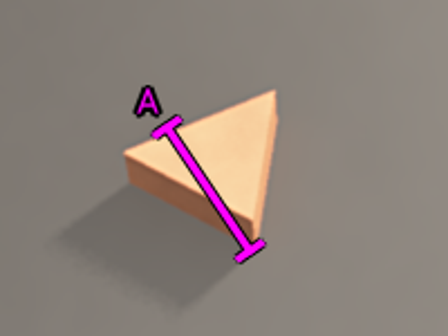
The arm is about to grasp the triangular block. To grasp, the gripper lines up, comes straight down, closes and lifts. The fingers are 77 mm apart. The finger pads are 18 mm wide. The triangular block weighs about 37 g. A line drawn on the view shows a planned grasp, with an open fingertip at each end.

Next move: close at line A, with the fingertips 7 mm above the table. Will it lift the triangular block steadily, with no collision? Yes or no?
Yes
